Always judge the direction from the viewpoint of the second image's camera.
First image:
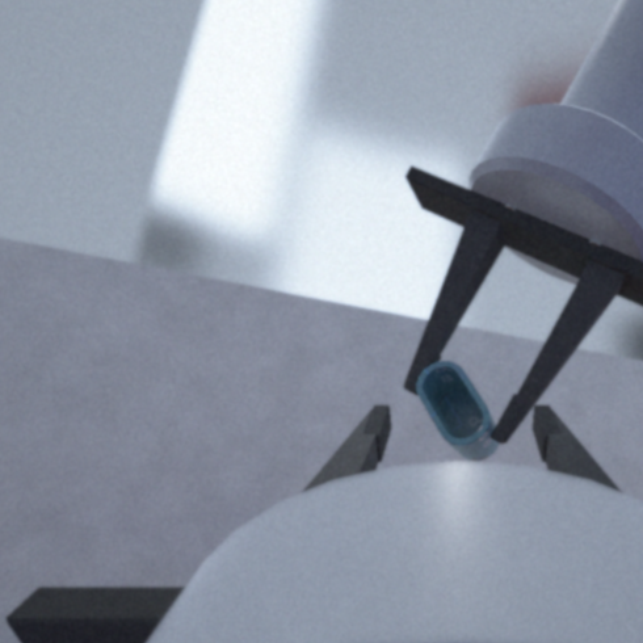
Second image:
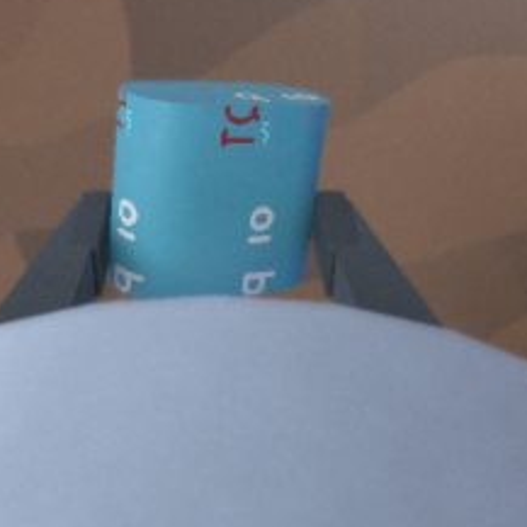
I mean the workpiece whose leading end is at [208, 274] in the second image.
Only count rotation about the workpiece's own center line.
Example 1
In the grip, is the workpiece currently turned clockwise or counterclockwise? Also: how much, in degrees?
counterclockwise, 28.1 deg
